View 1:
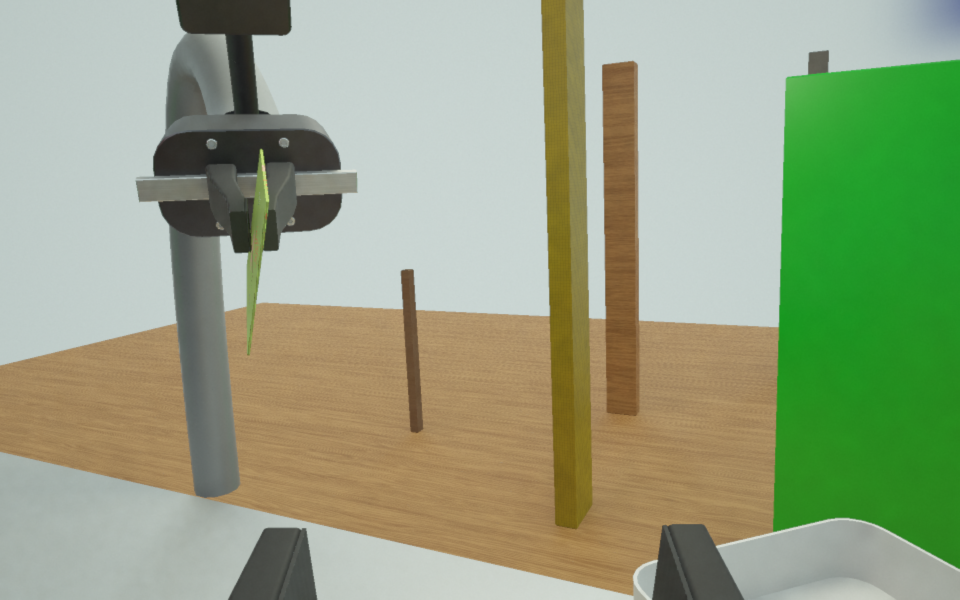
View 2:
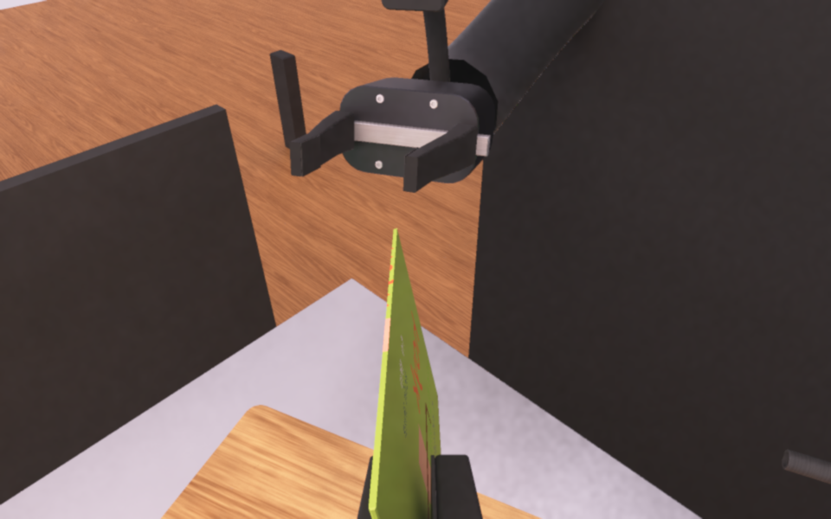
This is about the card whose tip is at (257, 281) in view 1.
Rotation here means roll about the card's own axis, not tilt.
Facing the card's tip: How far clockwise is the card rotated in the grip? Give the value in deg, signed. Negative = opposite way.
+11
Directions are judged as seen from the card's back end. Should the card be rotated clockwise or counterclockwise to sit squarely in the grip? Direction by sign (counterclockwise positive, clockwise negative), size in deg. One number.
-11
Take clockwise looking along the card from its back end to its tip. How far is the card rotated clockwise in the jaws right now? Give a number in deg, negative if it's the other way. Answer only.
-11
